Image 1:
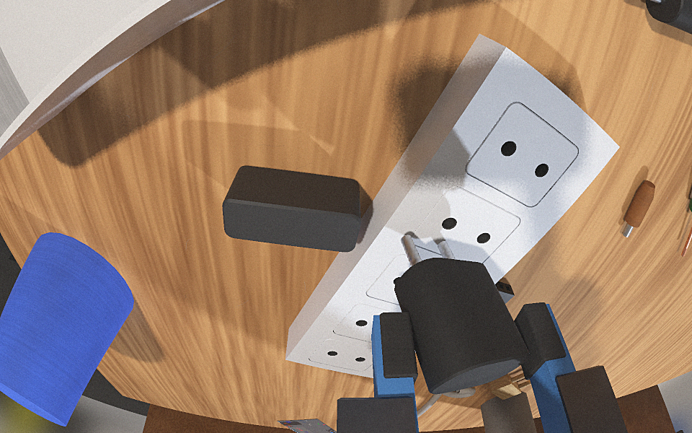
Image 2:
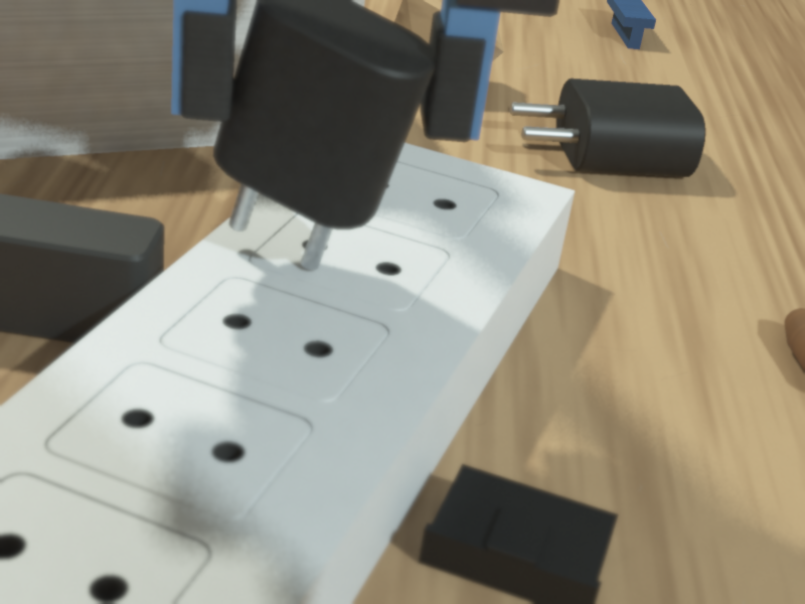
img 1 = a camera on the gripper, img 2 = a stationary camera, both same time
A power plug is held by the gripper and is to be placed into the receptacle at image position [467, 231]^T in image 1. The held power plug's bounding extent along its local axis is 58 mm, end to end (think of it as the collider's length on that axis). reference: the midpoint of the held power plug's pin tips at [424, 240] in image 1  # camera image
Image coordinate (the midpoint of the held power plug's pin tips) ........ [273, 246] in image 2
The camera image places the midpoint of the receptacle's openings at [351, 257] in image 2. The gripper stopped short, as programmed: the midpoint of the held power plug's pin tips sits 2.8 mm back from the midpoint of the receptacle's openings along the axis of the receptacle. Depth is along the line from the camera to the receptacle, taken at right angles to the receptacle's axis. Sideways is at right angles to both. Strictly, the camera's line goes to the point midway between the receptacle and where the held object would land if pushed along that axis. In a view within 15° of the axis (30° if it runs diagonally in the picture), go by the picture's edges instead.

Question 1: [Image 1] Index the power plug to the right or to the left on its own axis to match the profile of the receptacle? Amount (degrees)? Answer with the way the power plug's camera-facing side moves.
1° right

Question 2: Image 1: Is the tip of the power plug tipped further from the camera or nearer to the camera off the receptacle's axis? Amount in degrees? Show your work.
If it were straight, the power plug would be seen about 45° from end-on
It's seen about 55° from end-on
Its tail end leans 55 - 45 = 10° further from the camera, so its tip points nearer to the camera
Answer: 10° nearer

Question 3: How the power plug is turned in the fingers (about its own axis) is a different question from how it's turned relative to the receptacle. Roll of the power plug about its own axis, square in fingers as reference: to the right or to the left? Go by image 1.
right

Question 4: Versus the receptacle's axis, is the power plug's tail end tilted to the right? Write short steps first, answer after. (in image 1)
Tip at [424, 240]
50 mm back along its center line: [474, 354]
If it were straight, that would be at [449, 353]
The difference has a component of 23.0 px to the right
At about 3.17 px/mm, that's 23.0 / 3.17 = 7.3 mm
Its tail end leans asin(7.3 / 50) = 8° that way, so its tip points to the left
Answer: yes
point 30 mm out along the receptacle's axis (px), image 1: [488, 288]
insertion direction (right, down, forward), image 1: [0.00, -0.63, 0.78]
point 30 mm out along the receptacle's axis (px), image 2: [364, 140]
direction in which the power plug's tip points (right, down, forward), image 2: [-0.33, 0.74, 0.58]
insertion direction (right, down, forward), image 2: [-0.12, 0.84, 0.53]
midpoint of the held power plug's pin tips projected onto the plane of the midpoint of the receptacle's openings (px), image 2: [272, 256]
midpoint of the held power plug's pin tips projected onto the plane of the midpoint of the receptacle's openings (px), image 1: [423, 236]
